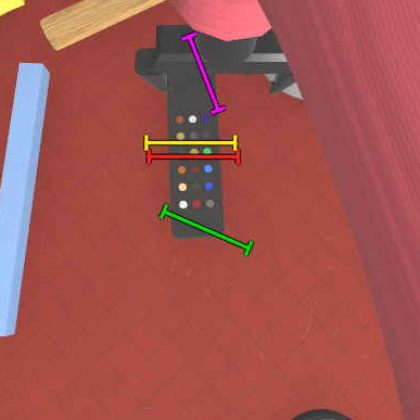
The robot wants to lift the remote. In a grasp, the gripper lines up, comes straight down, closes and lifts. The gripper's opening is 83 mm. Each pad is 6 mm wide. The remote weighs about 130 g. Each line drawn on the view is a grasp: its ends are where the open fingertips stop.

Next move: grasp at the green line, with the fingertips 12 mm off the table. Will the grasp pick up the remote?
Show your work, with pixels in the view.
Open fingertips: [163, 211] and [248, 248]
Way in: clear.
The fingers overlap it by 7 mm from their tips.
They meet a corner or a slope.
That's too steep for friction to hold.
Answer: No
